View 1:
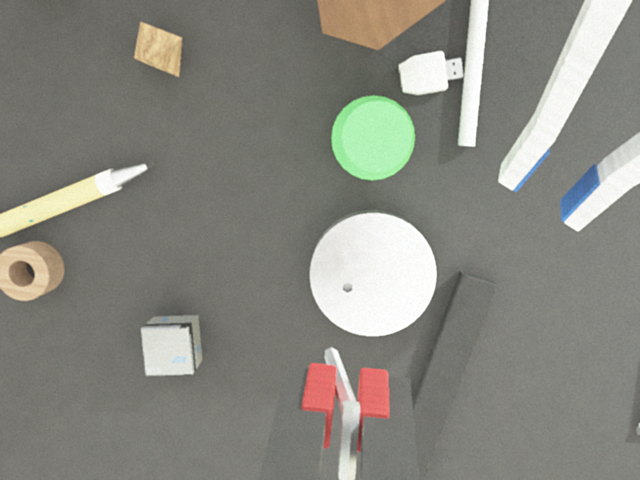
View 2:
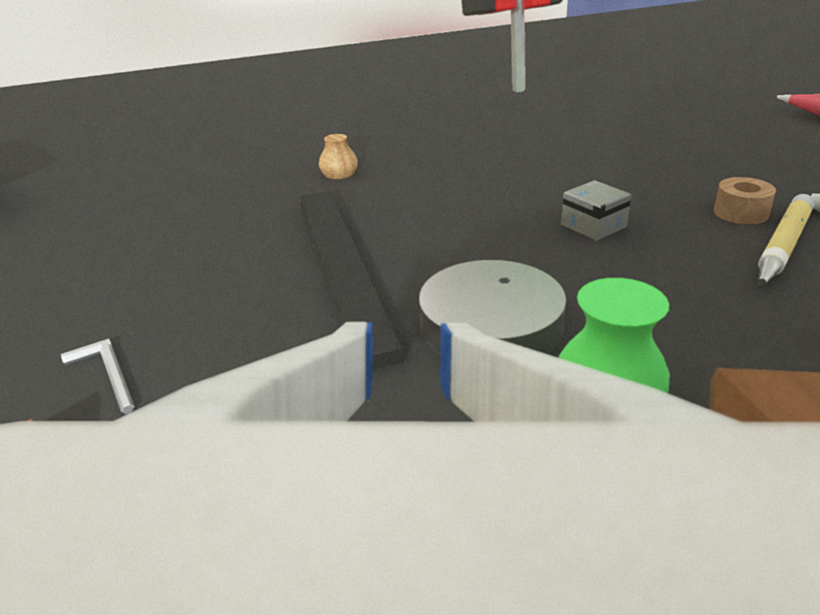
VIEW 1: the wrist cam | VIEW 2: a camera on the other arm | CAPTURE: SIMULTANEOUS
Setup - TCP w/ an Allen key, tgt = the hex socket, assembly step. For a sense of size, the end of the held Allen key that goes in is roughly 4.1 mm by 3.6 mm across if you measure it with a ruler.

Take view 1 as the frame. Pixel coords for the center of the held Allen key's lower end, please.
(330, 353)
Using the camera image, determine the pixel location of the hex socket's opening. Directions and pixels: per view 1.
(347, 287)
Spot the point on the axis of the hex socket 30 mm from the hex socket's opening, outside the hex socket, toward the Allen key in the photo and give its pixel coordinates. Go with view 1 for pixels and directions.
(348, 308)
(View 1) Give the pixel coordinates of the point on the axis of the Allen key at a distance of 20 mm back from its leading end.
(339, 378)
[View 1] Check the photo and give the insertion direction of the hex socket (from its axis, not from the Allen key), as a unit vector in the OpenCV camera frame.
[0.05, -0.17, 0.98]
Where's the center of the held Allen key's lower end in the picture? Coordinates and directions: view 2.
(518, 90)
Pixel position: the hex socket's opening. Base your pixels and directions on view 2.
(504, 280)
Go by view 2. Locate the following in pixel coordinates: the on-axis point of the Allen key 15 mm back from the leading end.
(518, 43)
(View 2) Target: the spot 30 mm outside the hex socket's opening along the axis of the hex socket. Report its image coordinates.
(506, 206)
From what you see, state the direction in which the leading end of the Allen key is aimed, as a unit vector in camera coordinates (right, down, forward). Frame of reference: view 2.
[0.12, 0.75, 0.65]
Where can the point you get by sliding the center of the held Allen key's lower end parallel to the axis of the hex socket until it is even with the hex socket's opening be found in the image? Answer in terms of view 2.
(511, 273)
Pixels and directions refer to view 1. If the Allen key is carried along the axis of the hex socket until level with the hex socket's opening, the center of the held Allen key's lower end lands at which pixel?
(334, 292)
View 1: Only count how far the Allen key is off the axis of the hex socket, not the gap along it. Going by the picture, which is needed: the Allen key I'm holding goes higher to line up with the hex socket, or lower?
higher
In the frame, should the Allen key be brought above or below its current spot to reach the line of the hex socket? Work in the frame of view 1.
Above
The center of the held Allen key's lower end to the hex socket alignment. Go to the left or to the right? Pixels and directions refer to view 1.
Right
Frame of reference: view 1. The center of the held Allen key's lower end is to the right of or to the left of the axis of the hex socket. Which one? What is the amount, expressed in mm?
5.3 mm left
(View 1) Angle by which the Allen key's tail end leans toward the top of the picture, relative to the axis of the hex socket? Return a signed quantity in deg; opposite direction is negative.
4
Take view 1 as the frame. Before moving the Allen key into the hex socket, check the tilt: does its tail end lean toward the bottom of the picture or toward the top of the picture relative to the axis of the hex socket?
Up
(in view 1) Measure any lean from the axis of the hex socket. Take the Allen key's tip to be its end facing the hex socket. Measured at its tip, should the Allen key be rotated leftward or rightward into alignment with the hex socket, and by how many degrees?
Rightward, 7°
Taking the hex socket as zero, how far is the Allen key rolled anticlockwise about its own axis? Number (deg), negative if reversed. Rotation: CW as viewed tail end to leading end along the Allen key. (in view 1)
0
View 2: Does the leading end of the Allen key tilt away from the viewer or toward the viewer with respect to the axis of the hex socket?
Away
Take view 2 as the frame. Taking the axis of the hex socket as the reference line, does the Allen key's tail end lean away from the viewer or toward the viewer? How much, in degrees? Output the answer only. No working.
8° toward
